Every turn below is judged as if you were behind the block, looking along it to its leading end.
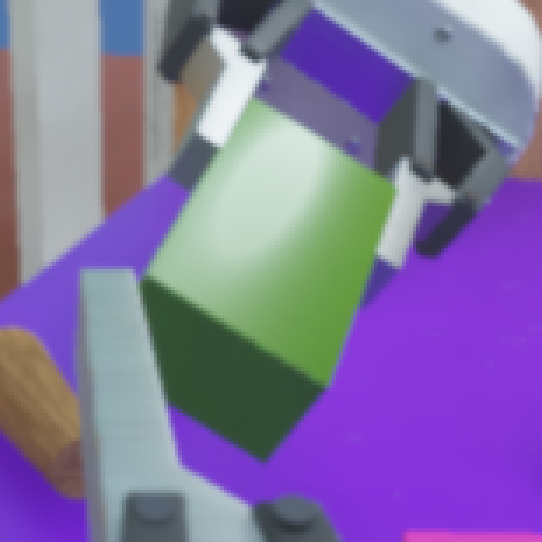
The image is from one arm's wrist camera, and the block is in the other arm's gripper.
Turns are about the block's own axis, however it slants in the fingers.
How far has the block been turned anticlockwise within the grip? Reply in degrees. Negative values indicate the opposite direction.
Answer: -3.4
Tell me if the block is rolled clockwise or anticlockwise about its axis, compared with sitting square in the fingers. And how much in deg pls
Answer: clockwise, 3.4 degrees
